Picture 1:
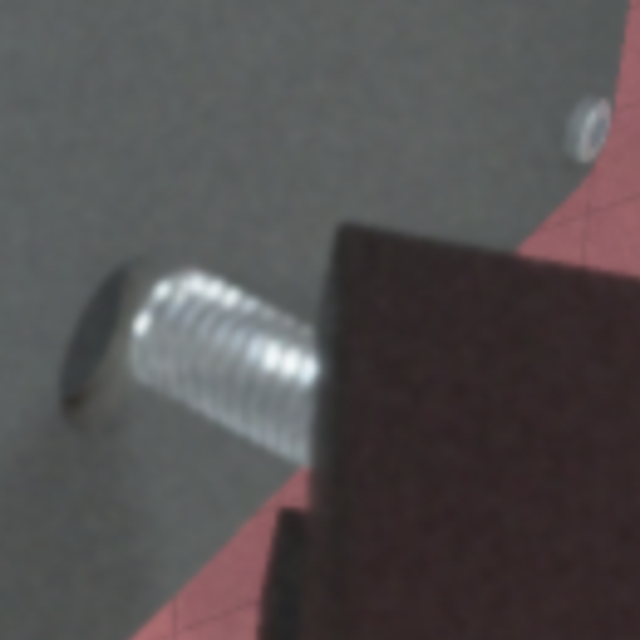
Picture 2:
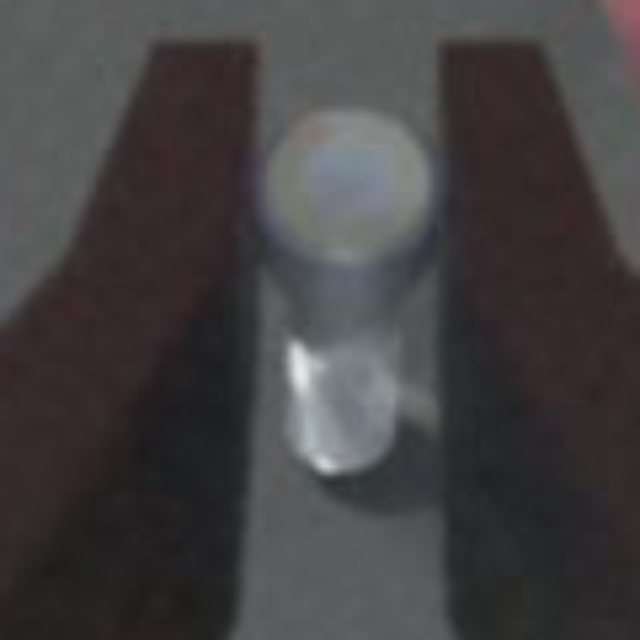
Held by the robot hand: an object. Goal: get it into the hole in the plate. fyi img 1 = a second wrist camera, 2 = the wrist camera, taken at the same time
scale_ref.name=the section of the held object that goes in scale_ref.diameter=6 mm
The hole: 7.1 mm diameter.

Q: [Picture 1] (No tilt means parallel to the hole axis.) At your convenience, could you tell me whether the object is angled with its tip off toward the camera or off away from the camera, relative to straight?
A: Away
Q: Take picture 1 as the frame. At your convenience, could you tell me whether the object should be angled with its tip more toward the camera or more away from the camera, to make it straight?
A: Toward
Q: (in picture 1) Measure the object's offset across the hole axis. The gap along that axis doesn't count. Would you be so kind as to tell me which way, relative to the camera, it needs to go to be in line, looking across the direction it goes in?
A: Away from the camera
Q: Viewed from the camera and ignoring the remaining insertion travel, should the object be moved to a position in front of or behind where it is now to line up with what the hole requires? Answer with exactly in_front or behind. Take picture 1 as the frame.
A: behind
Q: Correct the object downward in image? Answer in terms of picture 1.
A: Yes
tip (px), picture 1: [167, 324]
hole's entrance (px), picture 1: [112, 345]
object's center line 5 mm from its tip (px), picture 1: [250, 367]
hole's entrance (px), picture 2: [387, 448]
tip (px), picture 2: [340, 424]
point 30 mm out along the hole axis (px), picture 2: [390, 75]
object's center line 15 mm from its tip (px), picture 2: [345, 274]
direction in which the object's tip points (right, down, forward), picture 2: [-0.04, 0.67, 0.74]
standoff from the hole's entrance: 0.0030 m
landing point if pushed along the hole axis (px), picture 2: [341, 458]
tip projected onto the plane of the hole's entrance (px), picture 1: [113, 301]
